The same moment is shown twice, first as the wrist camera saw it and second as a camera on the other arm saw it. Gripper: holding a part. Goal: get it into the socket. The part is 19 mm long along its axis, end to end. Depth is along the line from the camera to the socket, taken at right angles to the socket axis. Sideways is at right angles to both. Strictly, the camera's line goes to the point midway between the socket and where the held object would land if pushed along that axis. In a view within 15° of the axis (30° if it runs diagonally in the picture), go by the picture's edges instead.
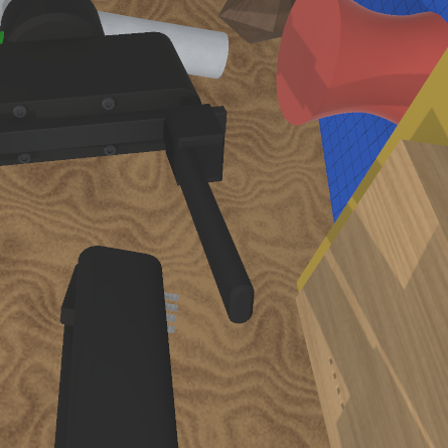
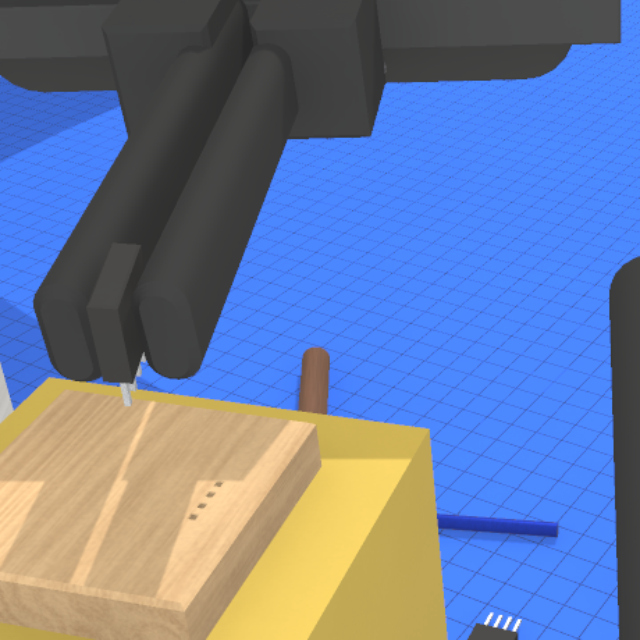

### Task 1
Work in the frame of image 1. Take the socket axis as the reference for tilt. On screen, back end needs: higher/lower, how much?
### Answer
Lower, 5°
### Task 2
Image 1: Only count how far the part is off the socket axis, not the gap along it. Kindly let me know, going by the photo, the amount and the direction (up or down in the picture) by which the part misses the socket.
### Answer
Up, 8.3 mm
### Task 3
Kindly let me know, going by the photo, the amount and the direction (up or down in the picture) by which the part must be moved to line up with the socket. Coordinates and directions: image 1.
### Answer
Down, 8.3 mm
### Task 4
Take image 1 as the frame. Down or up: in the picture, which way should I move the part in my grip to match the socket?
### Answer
down
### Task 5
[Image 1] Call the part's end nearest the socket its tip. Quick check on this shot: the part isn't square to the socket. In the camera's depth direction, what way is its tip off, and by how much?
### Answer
Toward the camera, 14°
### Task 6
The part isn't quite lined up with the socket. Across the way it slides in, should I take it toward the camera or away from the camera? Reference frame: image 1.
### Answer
toward
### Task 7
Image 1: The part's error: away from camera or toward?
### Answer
Away from the camera.
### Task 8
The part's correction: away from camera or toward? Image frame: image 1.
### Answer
Toward the camera.
